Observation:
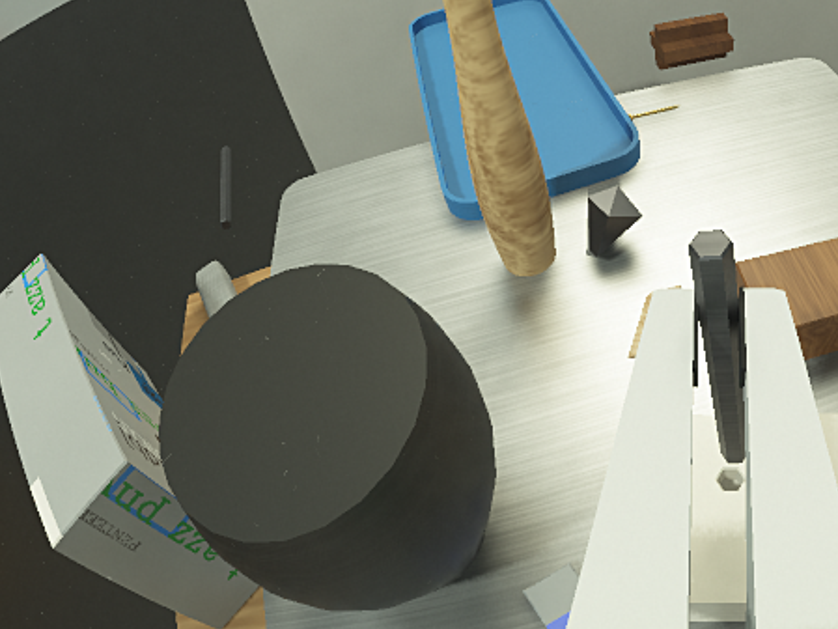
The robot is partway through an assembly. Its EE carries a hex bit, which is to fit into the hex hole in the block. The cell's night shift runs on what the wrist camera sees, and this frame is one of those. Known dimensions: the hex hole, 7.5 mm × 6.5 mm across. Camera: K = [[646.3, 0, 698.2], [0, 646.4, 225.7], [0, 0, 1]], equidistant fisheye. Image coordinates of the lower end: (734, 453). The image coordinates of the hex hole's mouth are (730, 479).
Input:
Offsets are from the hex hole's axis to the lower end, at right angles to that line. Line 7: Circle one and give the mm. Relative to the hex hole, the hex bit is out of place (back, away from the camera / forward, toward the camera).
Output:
Forward, toward the camera, 2 mm

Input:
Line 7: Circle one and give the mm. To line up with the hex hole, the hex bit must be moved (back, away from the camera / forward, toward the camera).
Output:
Back, away from the camera, 2 mm

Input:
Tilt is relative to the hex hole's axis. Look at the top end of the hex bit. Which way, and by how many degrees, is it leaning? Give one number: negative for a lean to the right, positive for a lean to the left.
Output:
+5°

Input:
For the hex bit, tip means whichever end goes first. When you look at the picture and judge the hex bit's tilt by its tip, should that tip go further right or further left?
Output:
The tip should go further left.

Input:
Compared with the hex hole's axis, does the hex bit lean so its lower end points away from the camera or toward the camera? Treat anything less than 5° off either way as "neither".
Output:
neither

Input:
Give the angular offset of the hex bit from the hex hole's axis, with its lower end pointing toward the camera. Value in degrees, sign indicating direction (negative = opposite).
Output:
-1
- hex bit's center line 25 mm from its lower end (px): (729, 404)
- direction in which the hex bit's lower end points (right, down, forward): [0.09, 0.69, 0.71]
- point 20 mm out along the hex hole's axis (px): (734, 448)
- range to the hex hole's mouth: 17.7 cm
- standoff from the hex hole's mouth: 21 mm
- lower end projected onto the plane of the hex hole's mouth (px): (731, 485)
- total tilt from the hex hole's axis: 5°
